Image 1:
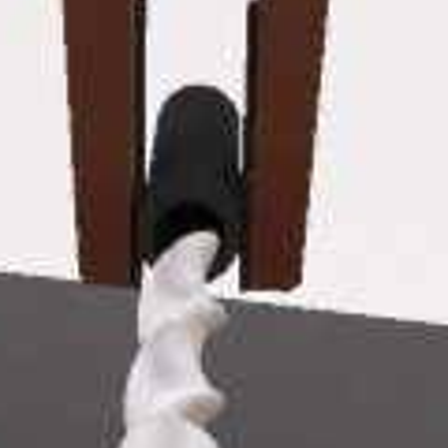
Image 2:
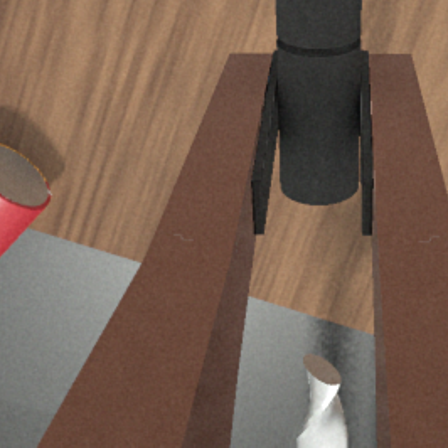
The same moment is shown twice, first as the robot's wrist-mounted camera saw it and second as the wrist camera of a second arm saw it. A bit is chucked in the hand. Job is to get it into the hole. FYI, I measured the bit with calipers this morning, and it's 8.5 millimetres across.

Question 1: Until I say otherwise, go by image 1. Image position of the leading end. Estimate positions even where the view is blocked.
(187, 263)
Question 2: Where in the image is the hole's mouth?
(189, 238)
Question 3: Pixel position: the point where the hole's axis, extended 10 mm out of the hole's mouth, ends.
(187, 265)
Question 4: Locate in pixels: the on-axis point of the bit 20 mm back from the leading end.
(181, 332)
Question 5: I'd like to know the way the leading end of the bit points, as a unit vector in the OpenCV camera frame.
[-0.01, -0.44, 0.90]
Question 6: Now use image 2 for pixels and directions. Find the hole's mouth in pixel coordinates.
(319, 183)
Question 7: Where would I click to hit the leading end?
(321, 369)
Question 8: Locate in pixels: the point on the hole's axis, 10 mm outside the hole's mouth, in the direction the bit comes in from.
(319, 239)
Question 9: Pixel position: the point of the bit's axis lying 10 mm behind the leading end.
(321, 418)
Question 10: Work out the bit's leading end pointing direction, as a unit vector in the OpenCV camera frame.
[0.01, -0.92, -0.38]
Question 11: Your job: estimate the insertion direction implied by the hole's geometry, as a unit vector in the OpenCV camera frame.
[0.01, -0.92, -0.38]
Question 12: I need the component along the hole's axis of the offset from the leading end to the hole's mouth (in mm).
30
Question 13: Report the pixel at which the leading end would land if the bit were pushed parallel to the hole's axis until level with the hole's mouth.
(320, 209)
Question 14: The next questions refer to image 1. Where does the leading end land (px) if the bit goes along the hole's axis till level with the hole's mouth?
(194, 181)
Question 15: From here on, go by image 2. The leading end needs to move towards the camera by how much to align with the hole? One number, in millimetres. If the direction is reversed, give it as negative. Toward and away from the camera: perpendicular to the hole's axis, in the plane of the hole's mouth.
-7
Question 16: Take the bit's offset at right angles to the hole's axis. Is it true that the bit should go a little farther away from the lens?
Yes
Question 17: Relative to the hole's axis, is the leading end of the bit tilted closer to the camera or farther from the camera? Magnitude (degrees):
0.0°
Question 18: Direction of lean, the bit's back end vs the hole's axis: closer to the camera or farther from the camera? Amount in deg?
0.0°
